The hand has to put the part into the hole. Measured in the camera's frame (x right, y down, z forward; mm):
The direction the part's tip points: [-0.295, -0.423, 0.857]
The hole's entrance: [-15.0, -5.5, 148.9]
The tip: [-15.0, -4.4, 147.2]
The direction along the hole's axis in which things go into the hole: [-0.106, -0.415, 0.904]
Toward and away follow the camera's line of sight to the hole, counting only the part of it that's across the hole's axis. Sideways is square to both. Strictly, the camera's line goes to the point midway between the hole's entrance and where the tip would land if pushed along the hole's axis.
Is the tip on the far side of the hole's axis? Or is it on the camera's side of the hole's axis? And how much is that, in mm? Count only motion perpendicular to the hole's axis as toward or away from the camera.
0.3 mm to the far side
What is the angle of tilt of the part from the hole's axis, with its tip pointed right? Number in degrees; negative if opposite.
-11
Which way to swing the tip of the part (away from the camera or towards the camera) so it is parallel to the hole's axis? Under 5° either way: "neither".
neither
